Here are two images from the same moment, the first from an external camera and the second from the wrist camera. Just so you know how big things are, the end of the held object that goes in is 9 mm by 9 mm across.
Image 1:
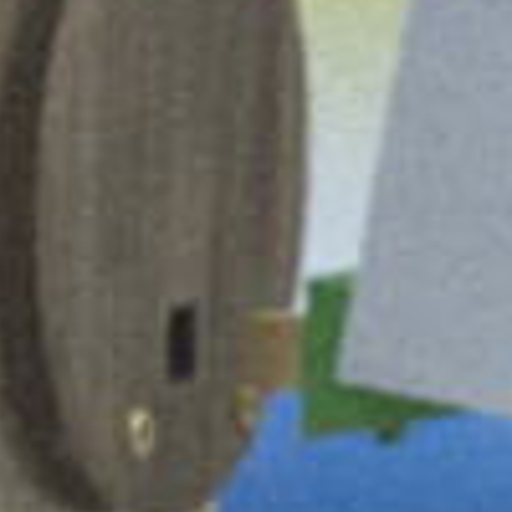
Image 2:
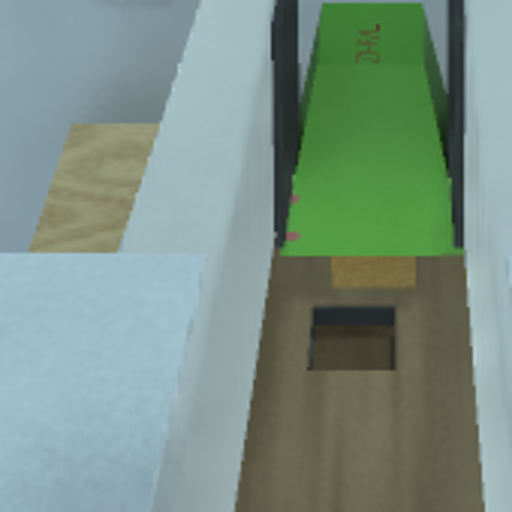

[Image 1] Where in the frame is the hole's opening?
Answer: (182, 344)
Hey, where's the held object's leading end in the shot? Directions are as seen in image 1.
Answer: (257, 350)
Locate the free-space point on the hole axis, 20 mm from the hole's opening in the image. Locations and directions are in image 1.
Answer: (335, 352)
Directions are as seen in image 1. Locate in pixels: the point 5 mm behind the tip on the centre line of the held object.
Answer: (296, 352)
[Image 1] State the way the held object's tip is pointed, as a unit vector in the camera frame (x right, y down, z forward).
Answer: [-0.86, -0.08, 0.50]
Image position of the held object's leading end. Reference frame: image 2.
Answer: (374, 259)
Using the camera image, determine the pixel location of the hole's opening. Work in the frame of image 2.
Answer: (353, 337)
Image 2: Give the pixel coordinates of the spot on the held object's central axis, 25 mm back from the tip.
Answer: (372, 69)
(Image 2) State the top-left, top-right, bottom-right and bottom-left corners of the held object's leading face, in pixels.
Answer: (337, 233), (412, 233), (413, 287), (334, 287)
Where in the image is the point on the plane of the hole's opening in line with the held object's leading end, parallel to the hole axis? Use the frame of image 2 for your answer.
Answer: (375, 337)
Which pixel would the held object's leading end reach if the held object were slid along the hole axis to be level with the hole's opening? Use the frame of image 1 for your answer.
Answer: (174, 346)
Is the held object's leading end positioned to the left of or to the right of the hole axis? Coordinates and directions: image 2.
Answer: right
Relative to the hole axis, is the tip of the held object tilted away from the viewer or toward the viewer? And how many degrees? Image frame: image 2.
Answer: 0°
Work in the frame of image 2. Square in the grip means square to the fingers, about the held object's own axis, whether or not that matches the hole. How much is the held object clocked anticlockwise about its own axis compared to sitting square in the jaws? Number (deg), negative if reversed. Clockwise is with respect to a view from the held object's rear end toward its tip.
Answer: 0
